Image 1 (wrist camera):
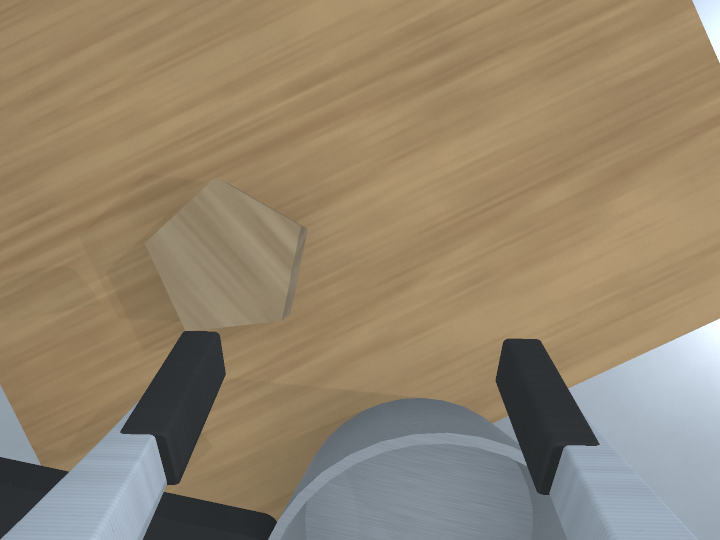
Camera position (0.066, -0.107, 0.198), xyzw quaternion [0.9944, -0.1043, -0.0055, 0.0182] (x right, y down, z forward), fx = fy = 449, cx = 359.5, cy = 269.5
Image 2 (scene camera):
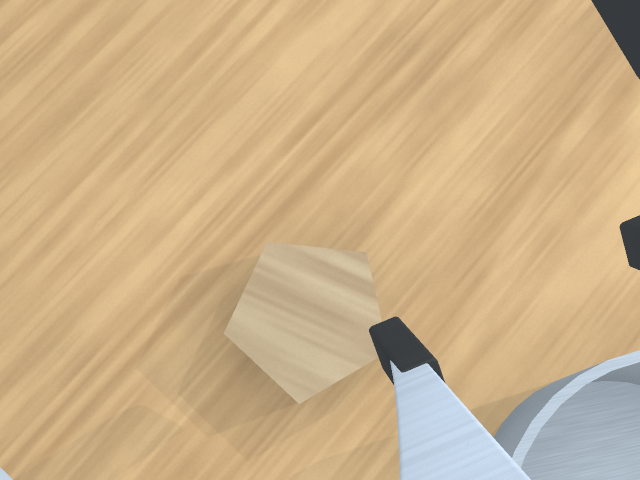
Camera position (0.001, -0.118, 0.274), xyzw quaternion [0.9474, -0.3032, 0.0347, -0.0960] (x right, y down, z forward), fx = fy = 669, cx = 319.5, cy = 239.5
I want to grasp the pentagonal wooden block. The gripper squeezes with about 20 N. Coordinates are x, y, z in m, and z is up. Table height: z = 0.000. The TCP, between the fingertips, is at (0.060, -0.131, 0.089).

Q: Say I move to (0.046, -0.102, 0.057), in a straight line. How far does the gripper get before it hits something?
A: All the way
